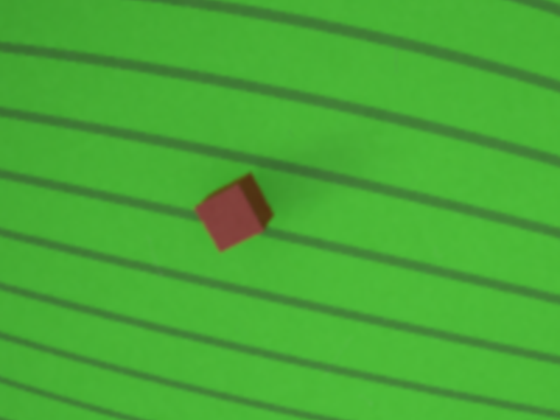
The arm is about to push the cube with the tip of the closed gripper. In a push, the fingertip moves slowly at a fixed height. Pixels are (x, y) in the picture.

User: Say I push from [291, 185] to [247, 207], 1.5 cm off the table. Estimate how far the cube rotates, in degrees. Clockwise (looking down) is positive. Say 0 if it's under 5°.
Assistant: 0
